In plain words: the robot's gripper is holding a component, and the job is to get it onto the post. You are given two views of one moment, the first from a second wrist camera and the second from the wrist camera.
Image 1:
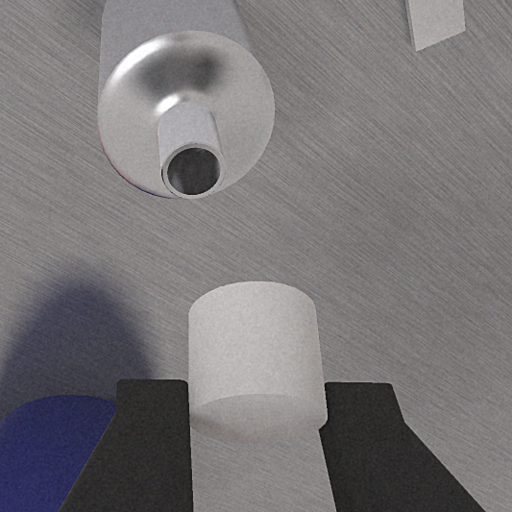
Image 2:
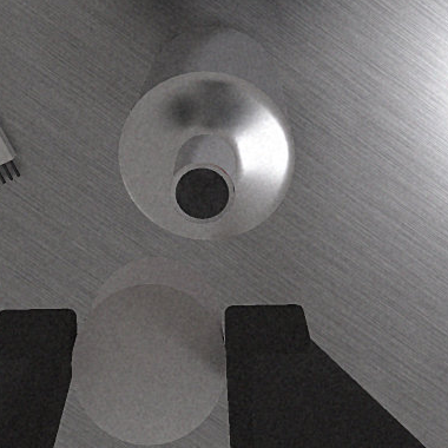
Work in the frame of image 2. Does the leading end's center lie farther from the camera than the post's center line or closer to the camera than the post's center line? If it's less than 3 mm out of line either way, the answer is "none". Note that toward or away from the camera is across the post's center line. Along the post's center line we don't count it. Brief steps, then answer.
Image 2: leading end at (155, 323), post at (202, 193)
Image 1: leading end at (251, 314), post at (193, 172)
Let g be the gap along the axis, d the offset away from image 2's camera, and s the offset to the right in image 2
s ≈ -4.4 mm
In image 2 it looks 18.8 mm out along the axis: 0.39 g + 0.92 d + 0.03 s = 18.8
In image 1 it looks 21.9 mm out along the axis: 0.52 g - 0.8 d - 0.31 s = 21.9
Solving: g = 43.1 mm, d = 2.3 mm
Final answer: none
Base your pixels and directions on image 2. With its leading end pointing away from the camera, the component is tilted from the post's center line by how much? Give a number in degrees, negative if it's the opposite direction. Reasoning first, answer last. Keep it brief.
Leading end at (155, 323)
10 mm back along its center line: (152, 345)
If it were straight, that would be at (147, 367)
The difference has a component of 19.8 px closer to the camera
At about 6.97 px/mm, that's 19.8 / 6.97 = 2.8 mm
Its tail end leans asin(2.8 / 10) = 16° that way, so its leading end points farther from the camera
Final answer: 16
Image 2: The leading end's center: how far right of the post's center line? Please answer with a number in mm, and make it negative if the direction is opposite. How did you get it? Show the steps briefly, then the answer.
Leading end at (155, 323), post at (202, 193)
Gap along the axis ≈ 43.2 mm
Pushed straight on, it lands at (178, 201)
Its miss has a component of 22.4 px left
Scale that way ≈ 5.06 px/mm
Offset = 22.4 / 5.06 = 4.4 mm
Final answer: -4.4
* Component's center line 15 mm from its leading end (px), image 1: (256, 408)
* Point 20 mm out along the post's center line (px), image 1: (203, 231)
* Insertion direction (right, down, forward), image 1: [-0.04, -0.71, 0.70]
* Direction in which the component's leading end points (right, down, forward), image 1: [0.03, -0.88, 0.48]
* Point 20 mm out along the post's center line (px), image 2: (196, 239)
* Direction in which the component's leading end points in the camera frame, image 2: [-0.01, 0.11, 0.99]
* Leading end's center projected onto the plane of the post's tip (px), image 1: (218, 164)
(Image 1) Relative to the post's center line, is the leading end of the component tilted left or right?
Right
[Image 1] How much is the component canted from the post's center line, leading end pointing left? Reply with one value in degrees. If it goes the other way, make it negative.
-7
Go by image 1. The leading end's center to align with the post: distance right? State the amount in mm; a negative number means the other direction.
-5.0
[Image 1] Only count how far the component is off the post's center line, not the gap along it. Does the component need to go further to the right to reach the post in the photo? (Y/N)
N
